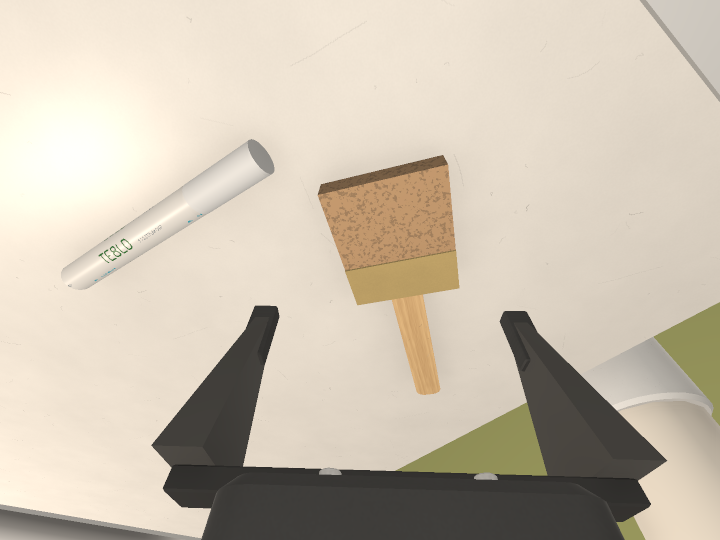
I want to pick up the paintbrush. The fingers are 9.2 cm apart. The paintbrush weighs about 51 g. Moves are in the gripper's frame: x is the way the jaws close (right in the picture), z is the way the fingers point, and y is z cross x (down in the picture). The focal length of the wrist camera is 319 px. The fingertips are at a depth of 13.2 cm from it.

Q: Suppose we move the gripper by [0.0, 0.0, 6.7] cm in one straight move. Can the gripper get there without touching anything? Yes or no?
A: No

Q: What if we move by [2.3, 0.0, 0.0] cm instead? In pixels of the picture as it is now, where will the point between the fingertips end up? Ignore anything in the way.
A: [445, 314]

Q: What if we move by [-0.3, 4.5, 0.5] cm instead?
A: [378, 366]
